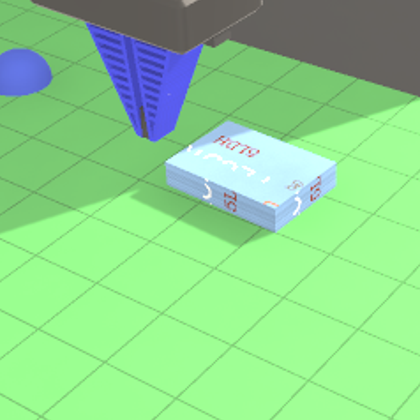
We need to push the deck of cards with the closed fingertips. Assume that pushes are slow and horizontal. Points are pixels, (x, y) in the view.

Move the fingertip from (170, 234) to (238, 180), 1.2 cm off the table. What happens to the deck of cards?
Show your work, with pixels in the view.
In the view, it goes mostly right.
The center of mass is at (250, 173).
The push's line passes through the center of mass.
Pushing right, through the center of mass, slides it with almost no turn.
Answer: It slides along with almost no turn.
